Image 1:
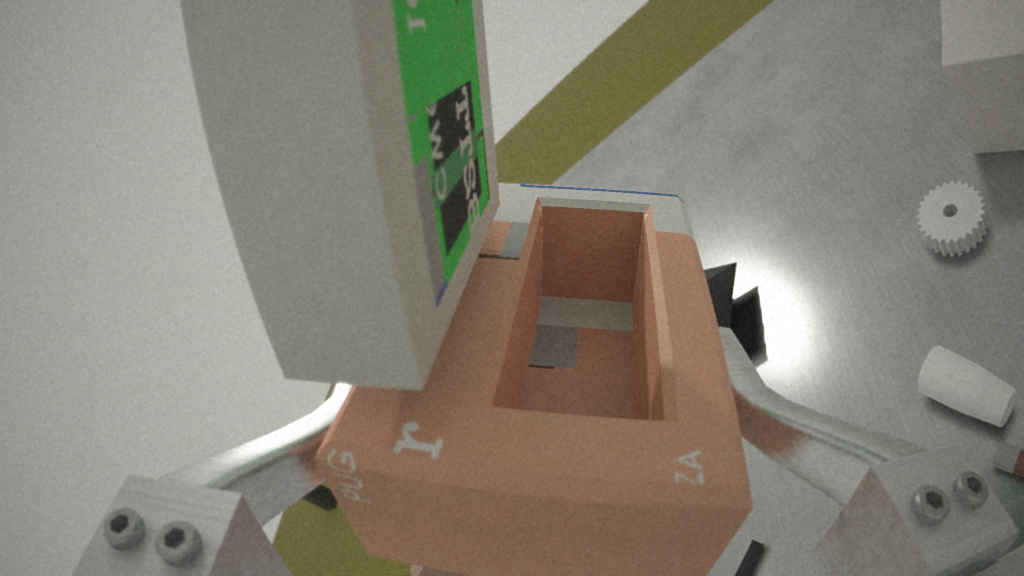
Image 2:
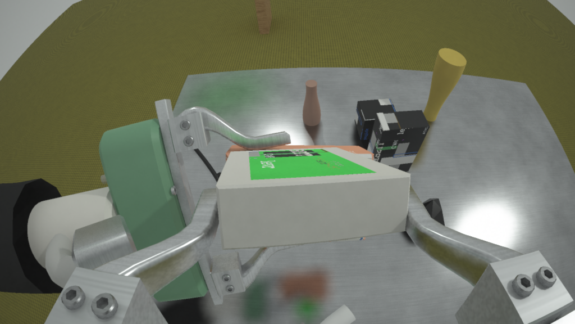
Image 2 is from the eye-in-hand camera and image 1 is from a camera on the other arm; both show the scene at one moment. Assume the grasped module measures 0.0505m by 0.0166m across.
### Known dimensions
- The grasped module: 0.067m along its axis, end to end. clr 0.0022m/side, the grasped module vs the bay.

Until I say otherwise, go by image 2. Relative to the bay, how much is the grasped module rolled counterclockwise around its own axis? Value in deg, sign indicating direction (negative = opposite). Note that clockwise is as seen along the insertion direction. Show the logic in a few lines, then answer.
Across its leading end, its midline runs from x=233, y=168 to x=334, y=164
Matched to the bay, that would run from x=233, y=167 to x=334, y=165
So it's rolled about 2° counterclockwise
Final answer: +2
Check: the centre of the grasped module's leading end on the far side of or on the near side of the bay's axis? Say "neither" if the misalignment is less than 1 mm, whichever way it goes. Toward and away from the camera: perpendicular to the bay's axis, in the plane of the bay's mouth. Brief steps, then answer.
Image 2: leading end at x=285, y=166, bay at x=302, y=210
Image 1: leading end at x=417, y=273, bay at x=589, y=277
Let g be the gap along the axis, d the offset away from image 2's camera, and s the offset to the right in image 2
s ≈ -2.1 mm
In image 2 it looks -22.3 mm out along the axis: 0.39 g + 0.92 d + 0.02 s = -22.3
In image 1 it looks -1.2 mm out along the axis: 0.83 g + 0.16 d + 0.53 s = -1.2
Solving: g = 5.0 mm, d = -26.3 mm
Final answer: near side
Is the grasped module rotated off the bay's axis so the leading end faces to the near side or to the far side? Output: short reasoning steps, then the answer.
If it were straight, the grasped module would be seen about 14° from end-on
It's seen about 13° from end-on
Its tail end leans 14 - 13 = 1° to the near side, so its leading end points to the far side
Final answer: far side
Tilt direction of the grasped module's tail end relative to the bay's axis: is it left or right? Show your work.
Leading end at x=285, y=166
50 mm back along its center line: x=307, y=194
If it were straight, that would be at x=294, y=203
The difference has a component of 14.6 px right
At about 3.28 px/mm, that's 14.6 / 3.28 = 4.5 mm
Its tail end leans asin(4.5 / 50) = 5° that way, so its leading end points left
Final answer: right
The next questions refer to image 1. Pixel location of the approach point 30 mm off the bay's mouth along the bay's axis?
x=598, y=89
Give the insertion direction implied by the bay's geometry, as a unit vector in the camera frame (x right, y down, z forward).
[0.03, 0.82, 0.58]
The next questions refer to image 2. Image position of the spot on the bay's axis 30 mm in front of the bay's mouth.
x=311, y=236
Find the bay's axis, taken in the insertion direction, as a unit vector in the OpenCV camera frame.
[-0.07, -0.21, 0.97]
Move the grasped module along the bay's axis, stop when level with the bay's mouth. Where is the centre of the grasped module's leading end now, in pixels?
x=284, y=164
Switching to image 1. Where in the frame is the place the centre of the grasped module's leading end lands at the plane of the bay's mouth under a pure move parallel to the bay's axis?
x=422, y=301
